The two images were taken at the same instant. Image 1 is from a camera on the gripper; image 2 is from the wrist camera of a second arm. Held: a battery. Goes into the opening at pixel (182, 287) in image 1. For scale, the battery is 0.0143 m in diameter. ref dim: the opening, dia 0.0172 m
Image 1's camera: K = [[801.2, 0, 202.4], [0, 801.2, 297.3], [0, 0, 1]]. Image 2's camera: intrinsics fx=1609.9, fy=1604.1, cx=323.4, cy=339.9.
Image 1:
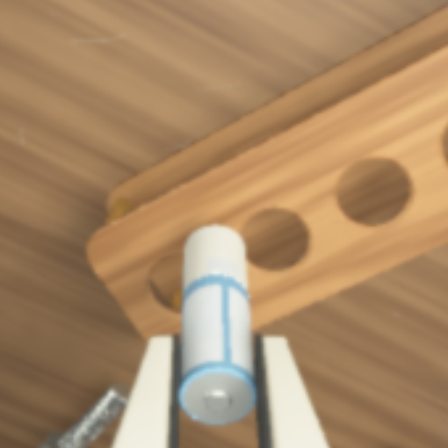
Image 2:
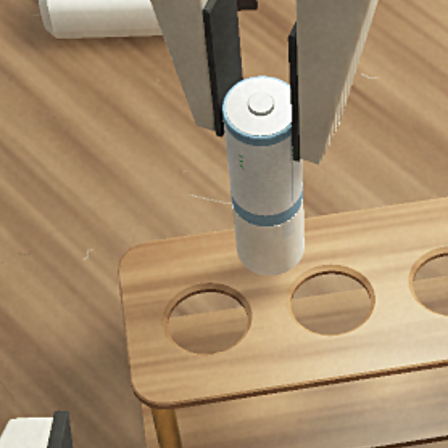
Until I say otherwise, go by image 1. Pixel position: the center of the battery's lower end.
[214, 250]
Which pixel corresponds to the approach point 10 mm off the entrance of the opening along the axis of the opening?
[178, 307]
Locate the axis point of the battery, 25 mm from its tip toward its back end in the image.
[216, 315]
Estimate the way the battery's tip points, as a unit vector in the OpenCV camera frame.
[0.00, -0.59, 0.80]
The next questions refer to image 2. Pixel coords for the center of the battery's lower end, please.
[270, 247]
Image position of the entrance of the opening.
[207, 318]
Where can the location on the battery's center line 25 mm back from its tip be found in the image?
[266, 181]
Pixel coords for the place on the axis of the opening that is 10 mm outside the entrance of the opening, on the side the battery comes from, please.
[202, 290]
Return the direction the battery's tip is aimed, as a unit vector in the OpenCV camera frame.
[0.00, 0.47, 0.88]
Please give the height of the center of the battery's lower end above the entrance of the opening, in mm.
9.5
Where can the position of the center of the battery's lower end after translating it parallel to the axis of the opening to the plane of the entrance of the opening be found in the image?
[273, 274]
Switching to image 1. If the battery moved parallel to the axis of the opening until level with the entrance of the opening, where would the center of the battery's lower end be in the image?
[216, 233]
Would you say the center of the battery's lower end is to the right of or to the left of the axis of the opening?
right
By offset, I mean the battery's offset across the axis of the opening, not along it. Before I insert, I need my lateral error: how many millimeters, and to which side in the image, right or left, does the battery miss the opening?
6.3 mm, right
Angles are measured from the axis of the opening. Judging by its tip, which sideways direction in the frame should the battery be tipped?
Right
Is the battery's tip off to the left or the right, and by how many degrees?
The left, 5°
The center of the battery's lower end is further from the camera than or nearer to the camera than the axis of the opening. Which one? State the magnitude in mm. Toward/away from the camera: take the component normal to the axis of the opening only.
16.7 mm nearer
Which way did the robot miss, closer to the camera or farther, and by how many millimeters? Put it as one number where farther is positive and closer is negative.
-16.7 mm
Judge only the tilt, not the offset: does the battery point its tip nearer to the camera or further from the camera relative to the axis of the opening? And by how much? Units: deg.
6° nearer
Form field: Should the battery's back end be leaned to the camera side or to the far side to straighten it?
The back end should be leaned 6° to the camera side.
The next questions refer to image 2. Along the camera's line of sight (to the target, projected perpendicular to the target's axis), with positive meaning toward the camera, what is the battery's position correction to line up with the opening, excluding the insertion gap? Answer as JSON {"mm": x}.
{"mm": 9.5}
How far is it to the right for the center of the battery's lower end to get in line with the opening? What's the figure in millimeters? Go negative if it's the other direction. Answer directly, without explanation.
-15.1
